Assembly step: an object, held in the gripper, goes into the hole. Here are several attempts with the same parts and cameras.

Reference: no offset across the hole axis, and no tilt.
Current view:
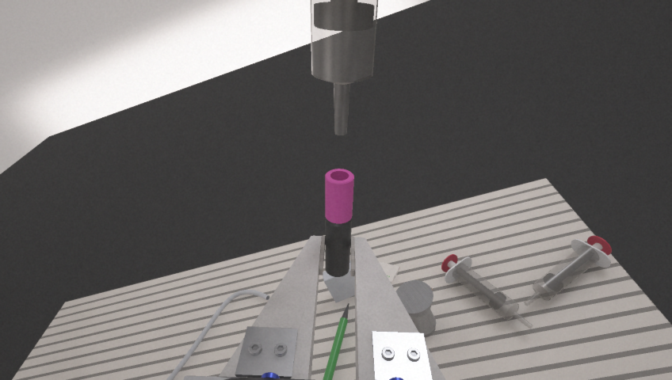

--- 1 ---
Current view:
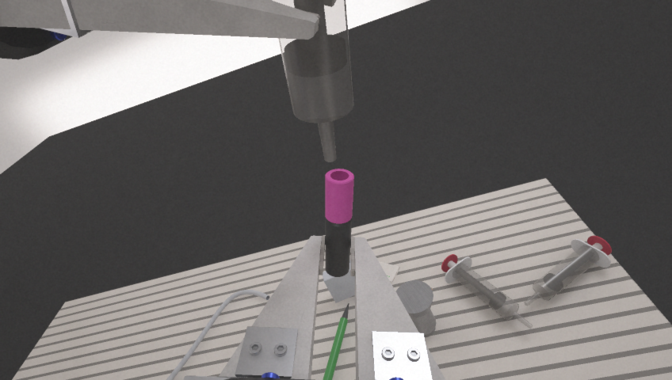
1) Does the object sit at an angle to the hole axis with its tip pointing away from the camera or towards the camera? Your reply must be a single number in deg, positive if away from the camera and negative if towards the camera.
8
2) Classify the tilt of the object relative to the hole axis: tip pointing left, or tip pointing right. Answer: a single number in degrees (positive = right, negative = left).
7
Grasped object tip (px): (330, 158)
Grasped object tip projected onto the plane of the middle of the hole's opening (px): (330, 179)

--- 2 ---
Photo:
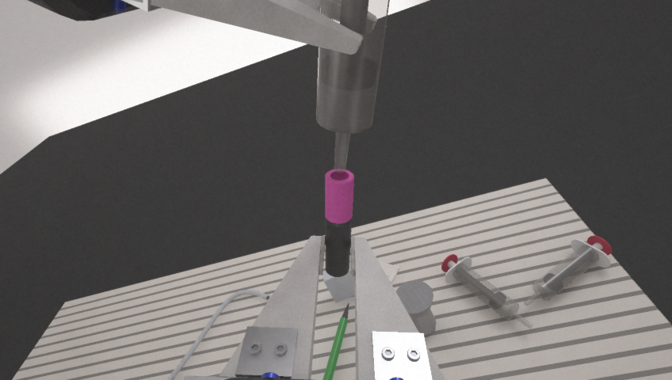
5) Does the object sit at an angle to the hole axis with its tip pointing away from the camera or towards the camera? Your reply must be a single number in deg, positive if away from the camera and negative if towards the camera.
3
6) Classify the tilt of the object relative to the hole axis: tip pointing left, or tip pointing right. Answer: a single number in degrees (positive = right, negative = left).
-3
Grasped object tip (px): (339, 169)
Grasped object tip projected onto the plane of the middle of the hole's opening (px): (339, 172)

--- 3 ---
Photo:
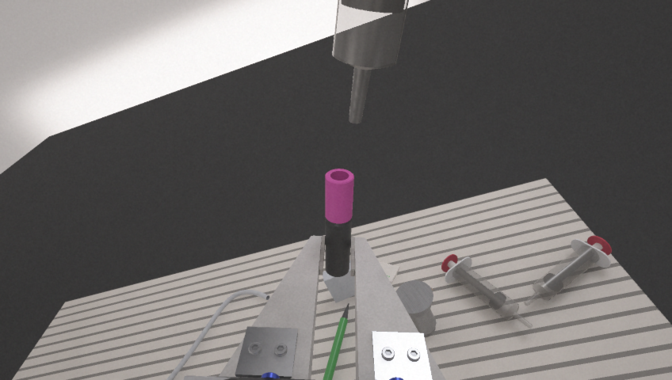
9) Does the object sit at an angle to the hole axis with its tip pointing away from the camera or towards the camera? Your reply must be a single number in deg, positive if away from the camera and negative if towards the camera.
1
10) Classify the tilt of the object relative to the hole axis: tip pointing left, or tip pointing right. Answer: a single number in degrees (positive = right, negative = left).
-5
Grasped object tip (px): (354, 121)
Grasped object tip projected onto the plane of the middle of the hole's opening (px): (352, 179)

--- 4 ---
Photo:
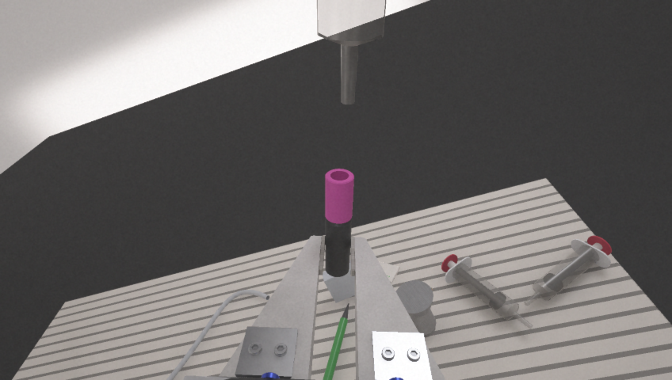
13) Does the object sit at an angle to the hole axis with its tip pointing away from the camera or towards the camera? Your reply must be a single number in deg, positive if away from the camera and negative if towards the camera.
0
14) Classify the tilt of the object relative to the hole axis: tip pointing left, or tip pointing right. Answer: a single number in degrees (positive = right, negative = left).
0
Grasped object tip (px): (347, 102)
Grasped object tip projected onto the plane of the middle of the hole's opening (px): (345, 179)

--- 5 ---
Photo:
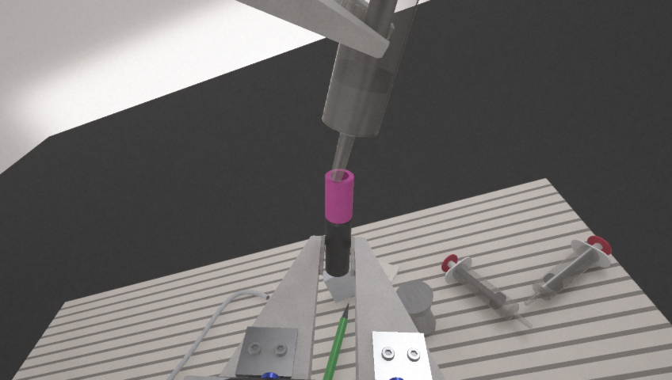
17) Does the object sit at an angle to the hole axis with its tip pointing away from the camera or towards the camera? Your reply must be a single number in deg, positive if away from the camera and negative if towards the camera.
-6
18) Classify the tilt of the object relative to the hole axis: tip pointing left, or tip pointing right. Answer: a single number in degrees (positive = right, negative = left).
-12
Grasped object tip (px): (335, 178)
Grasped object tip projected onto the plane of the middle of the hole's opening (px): (335, 182)

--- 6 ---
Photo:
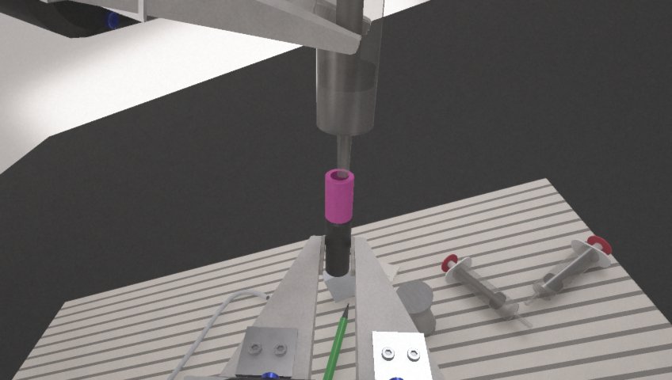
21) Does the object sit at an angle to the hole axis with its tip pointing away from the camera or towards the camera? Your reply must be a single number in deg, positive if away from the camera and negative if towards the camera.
1
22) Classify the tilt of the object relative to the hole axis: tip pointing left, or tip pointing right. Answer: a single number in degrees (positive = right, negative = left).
-1
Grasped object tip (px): (342, 174)
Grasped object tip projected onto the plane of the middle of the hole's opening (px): (342, 176)

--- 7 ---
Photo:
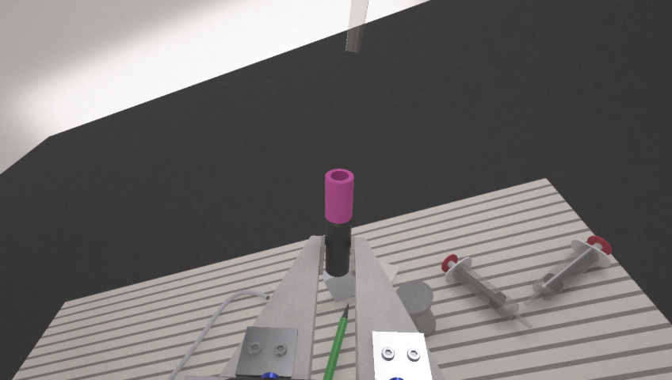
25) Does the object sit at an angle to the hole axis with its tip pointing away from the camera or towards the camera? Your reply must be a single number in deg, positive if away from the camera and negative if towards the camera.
-14
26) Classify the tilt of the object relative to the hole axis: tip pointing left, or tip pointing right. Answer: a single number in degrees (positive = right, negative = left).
-7
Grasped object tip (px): (352, 51)
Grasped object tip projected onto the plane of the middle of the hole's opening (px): (347, 176)
